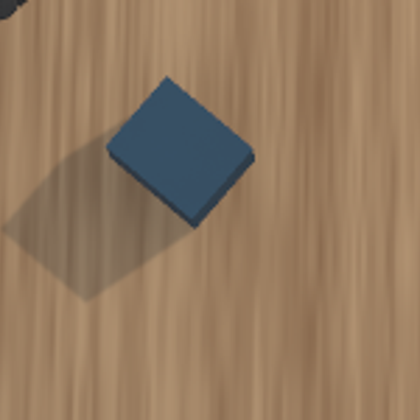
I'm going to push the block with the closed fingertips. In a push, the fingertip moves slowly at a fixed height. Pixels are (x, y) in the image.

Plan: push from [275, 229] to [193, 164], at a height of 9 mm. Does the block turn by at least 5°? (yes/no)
no
